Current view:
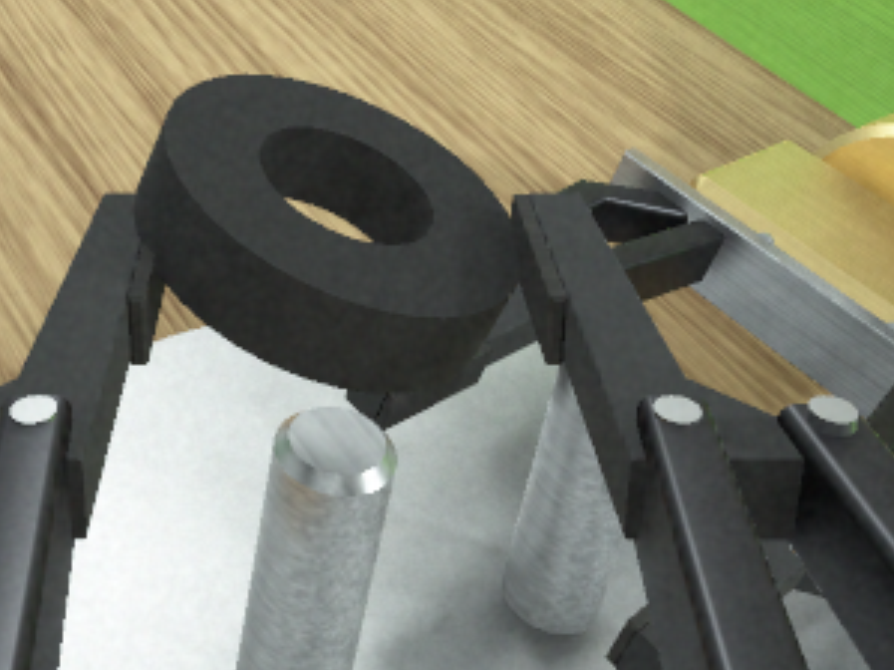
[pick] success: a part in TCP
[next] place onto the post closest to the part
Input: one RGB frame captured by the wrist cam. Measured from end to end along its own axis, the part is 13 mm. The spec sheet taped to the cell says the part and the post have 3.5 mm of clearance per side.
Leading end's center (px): [311, 255]
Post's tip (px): [337, 439]
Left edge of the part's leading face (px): [139, 183]
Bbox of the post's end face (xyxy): [289, 406, 386, 475]
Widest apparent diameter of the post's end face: 99 px
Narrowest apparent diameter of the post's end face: 66 px
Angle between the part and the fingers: 83 degrees
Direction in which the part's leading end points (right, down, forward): [-0.37, 0.84, 0.39]
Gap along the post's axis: 30.2 mm
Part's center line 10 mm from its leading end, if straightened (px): [322, 193]
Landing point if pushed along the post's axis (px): [282, 427]
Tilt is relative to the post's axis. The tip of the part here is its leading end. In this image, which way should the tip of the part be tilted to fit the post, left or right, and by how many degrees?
Right, 14 degrees
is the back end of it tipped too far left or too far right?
right
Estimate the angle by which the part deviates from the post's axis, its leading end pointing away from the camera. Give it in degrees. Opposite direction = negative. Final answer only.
+1
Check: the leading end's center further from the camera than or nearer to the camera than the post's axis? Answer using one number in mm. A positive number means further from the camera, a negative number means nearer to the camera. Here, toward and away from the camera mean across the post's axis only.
+0.3
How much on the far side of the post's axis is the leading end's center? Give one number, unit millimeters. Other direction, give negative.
+0.3
